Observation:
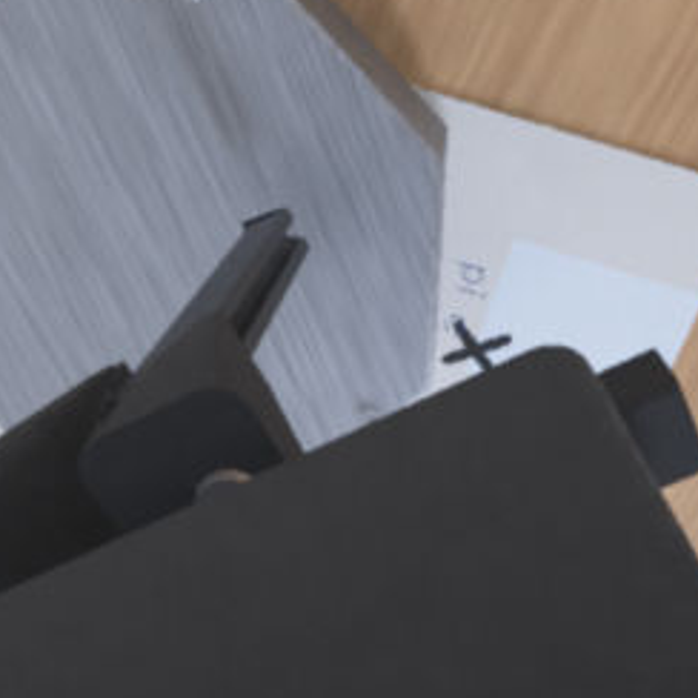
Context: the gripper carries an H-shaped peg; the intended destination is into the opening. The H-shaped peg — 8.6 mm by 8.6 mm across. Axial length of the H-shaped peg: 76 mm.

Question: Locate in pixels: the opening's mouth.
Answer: (270, 236)

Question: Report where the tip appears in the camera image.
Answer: (279, 237)

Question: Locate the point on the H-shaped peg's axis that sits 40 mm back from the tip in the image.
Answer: (230, 312)

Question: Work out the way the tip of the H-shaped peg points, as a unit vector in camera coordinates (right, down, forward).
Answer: [0.13, -0.42, 0.90]

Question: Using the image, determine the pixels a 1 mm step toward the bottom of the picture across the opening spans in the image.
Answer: 5.0

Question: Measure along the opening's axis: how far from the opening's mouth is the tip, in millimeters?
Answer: 10 mm

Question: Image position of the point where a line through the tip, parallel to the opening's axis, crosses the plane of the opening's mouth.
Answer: (288, 223)

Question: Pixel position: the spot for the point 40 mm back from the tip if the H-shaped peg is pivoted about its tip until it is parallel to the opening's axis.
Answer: (230, 312)

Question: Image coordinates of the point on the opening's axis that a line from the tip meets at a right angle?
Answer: (259, 251)

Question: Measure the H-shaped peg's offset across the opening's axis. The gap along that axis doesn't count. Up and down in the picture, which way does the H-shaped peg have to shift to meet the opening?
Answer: Down

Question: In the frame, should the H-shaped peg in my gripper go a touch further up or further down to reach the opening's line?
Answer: down

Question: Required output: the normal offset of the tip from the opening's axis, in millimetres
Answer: 5 mm
